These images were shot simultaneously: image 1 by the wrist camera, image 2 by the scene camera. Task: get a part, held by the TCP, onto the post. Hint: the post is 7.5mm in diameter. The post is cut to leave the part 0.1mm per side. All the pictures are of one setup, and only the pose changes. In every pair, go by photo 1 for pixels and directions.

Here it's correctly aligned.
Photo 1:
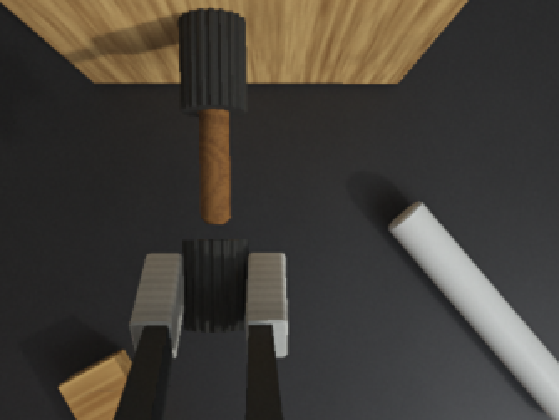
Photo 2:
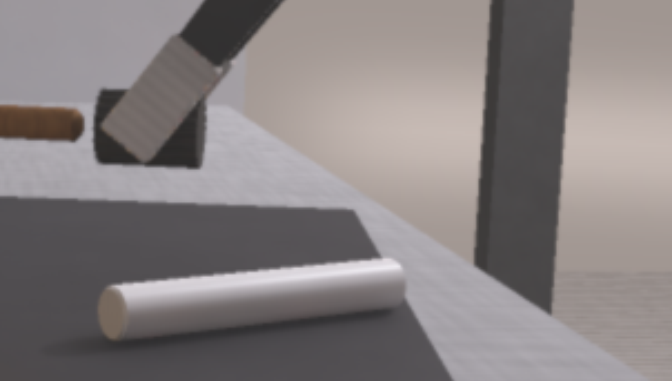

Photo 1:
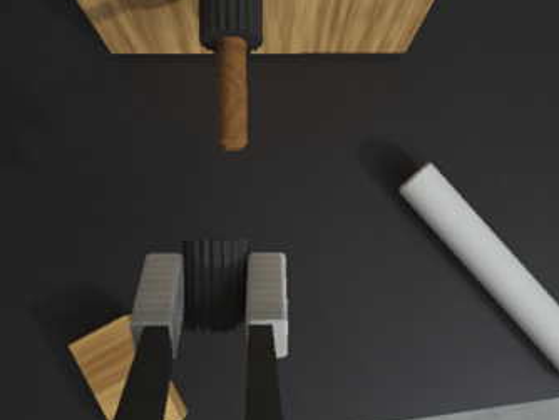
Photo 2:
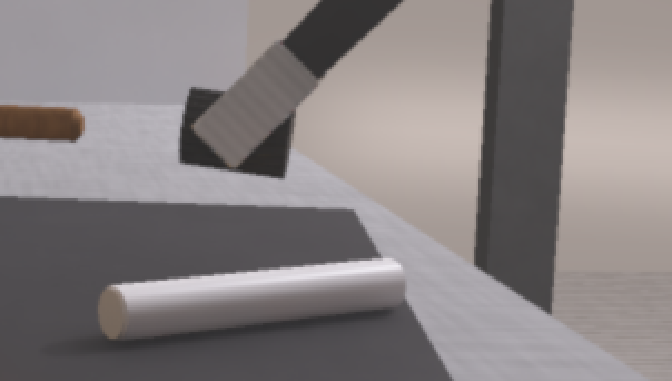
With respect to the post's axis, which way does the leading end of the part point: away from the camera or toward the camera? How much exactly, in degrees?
toward, 6°

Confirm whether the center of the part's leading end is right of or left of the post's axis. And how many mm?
left, 5 mm

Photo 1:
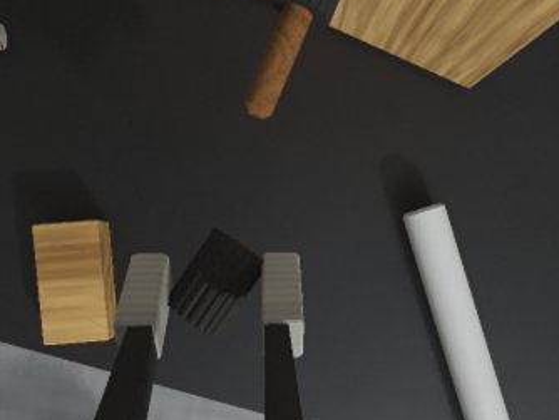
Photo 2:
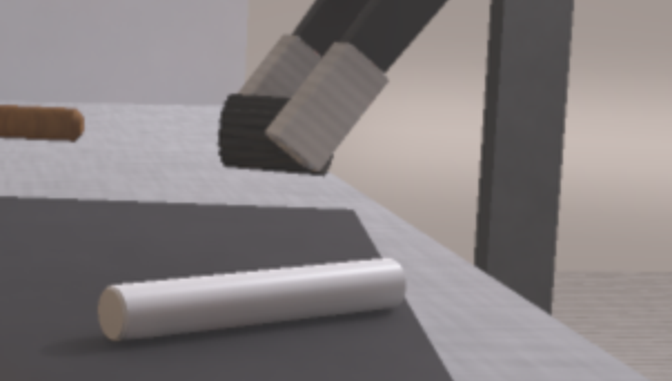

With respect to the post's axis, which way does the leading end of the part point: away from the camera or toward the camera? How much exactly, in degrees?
toward, 1°

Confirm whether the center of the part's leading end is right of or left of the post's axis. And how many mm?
right, 10 mm

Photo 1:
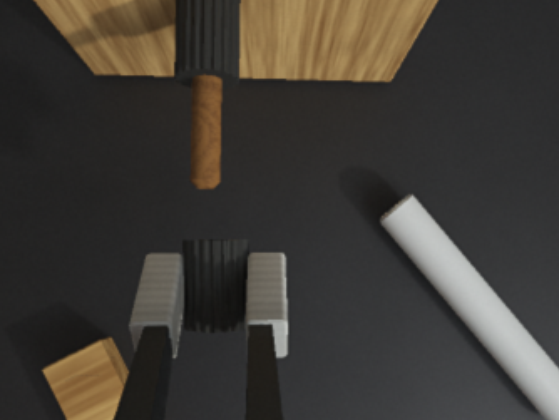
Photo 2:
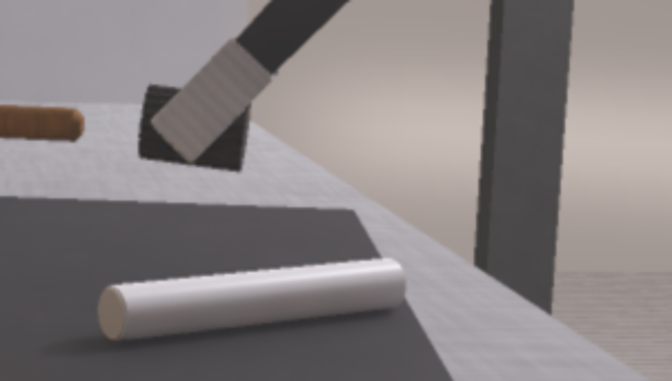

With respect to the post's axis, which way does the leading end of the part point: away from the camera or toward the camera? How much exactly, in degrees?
toward, 5°

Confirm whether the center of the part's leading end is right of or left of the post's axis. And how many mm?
right, 3 mm
